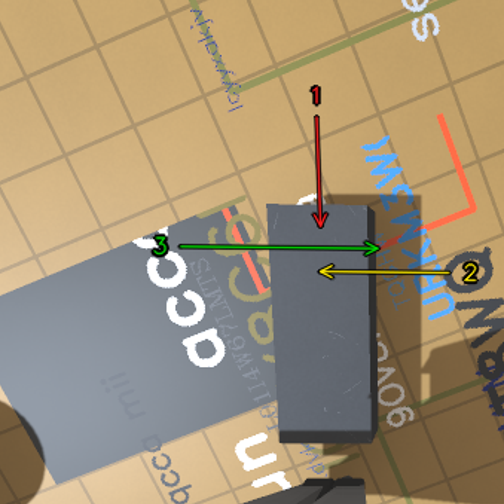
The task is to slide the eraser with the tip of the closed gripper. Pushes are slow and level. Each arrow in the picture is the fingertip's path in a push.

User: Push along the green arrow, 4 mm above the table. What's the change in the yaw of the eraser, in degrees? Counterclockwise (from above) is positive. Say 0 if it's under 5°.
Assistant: -50
